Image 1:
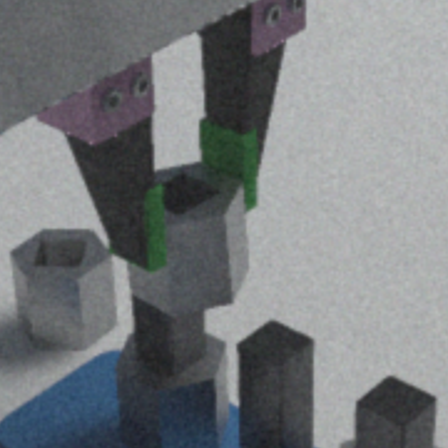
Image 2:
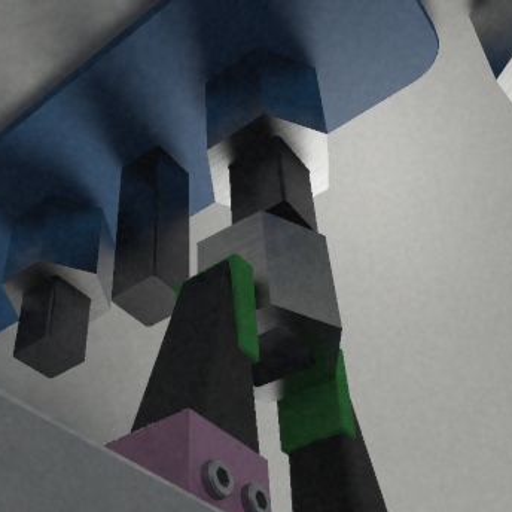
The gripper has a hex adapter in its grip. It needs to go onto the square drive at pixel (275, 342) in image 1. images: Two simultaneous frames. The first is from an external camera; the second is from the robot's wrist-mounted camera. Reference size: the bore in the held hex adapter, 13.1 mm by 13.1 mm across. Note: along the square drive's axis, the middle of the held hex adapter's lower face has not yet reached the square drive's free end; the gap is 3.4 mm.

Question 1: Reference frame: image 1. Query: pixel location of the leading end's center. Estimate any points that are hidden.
(190, 281)

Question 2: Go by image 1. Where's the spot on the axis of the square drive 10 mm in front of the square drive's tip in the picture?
(275, 305)

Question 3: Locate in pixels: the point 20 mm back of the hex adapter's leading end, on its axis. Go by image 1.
(182, 208)

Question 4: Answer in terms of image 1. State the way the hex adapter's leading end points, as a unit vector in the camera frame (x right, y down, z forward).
[0.10, 0.79, 0.60]

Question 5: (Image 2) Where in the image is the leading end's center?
(260, 265)

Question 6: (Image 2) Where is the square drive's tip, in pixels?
(150, 302)

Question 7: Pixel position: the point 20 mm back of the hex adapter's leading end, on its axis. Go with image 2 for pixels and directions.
(267, 341)

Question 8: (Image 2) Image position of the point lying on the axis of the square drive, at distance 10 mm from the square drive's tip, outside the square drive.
(149, 338)

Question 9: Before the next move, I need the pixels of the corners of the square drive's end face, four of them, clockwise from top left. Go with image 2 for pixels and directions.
(109, 299), (153, 274), (191, 305), (148, 328)

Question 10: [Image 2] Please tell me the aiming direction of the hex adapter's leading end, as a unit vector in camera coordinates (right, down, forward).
[0.00, -0.78, 0.63]

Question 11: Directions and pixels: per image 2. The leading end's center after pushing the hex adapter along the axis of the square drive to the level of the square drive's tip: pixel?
(259, 252)

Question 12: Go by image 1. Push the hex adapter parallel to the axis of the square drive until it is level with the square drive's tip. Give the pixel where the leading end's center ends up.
(191, 293)

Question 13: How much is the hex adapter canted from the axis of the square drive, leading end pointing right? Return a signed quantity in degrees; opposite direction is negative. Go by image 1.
3

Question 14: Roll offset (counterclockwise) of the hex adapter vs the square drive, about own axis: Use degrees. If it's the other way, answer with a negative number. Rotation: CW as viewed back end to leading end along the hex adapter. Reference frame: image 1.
-5

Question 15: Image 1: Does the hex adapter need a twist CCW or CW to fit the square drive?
It needs a 5° twist CCW.

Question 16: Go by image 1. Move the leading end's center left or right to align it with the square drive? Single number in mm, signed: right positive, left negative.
18.8

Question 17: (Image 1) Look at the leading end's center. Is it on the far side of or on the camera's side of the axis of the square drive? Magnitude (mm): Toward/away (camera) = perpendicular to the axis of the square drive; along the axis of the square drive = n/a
far side, 19.7 mm

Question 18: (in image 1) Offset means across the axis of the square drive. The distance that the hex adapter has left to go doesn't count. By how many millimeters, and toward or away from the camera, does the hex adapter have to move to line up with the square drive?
19.7 mm toward the camera.

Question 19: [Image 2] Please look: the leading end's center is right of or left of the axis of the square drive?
right
